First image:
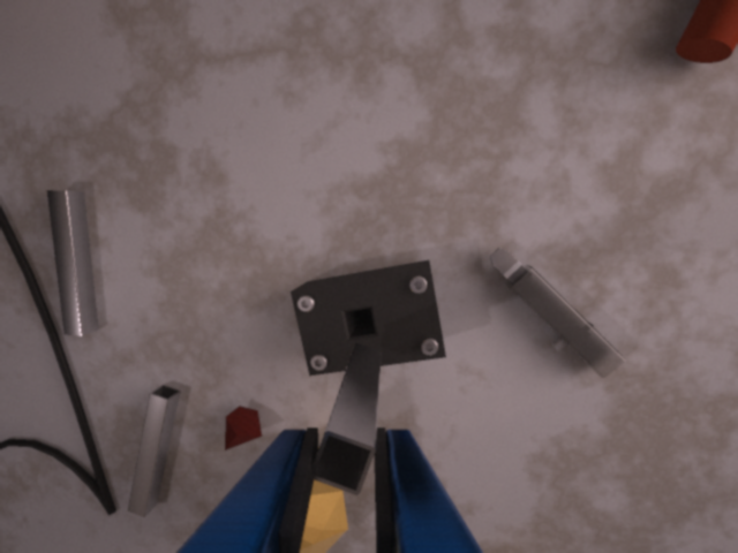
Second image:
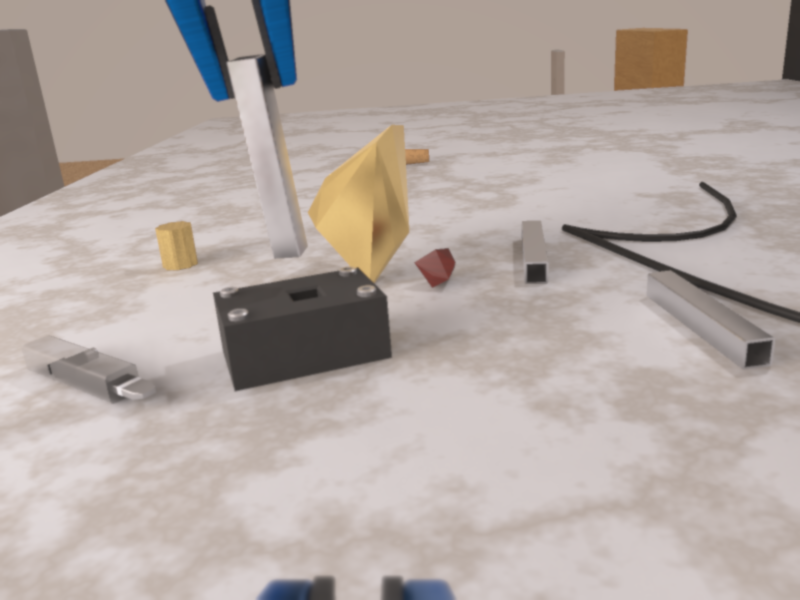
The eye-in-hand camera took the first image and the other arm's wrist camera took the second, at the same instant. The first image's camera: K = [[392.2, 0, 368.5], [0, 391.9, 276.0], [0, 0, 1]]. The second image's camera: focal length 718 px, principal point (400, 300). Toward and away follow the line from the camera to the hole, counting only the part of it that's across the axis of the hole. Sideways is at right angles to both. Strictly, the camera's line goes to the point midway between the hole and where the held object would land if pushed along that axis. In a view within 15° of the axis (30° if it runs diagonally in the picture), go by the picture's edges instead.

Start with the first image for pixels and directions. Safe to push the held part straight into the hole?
Not yet. Swing the held part's rear end 2 degrees left and 7 degrees farther from the camera, pivoting on its leading end. Roll it 30 degrees counterclockwise, as seen from its rear end. Shift the held part 7.2 mm left and 7.5 mm closer to the camera. Then guide it straight in.

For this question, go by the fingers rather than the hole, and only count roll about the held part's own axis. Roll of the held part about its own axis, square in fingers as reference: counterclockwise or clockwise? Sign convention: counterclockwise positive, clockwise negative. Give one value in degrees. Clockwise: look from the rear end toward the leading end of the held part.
-19
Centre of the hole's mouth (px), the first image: (359, 323)
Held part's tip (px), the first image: (364, 360)
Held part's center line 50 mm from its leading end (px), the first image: (350, 423)
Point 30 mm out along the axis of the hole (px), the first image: (344, 350)
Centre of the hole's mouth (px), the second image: (305, 293)
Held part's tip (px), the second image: (291, 252)
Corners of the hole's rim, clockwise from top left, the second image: (288, 291), (316, 286), (323, 295), (293, 300)
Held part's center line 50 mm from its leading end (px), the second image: (258, 110)
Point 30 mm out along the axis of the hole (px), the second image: (295, 208)
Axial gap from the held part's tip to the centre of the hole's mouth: 12.4 mm
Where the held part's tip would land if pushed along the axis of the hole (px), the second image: (295, 285)
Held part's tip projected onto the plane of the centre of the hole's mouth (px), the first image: (368, 348)
